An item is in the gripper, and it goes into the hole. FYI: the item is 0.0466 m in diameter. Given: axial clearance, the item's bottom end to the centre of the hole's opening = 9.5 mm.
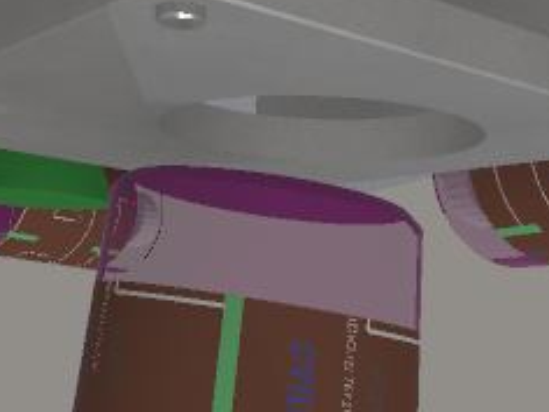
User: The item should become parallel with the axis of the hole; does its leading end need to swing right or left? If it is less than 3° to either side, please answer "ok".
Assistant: Left

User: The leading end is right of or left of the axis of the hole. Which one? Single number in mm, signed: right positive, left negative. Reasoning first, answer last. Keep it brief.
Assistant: Leading end at [265, 197], hole at [317, 133]
Gap along the axis ≈ 9.5 mm
Pushed straight in, it lands at [266, 133]
Its miss has a component of 51.1 px left
Scale that way ≈ 6.52 px/mm
Offset = 51.1 / 6.52 = 7.8 mm
=> -7.8

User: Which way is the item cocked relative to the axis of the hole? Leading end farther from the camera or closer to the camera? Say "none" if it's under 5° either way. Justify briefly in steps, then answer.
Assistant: If it were straight, the item would be seen about 83° from end-on
It's seen about 82° from end-on
Its tail end leans 83 - 82 = 1° closer to the camera, so its leading end points farther from the camera
=> none

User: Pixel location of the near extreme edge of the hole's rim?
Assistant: [322, 96]

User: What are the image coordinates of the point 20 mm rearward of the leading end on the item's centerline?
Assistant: [250, 344]

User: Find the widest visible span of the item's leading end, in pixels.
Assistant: 284 px

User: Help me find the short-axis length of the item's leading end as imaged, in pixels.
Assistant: 43 px

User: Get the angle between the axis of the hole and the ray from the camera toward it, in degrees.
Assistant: 79°

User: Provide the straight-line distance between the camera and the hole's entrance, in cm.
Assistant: 15.6 cm

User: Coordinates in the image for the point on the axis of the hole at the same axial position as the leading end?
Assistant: [317, 198]
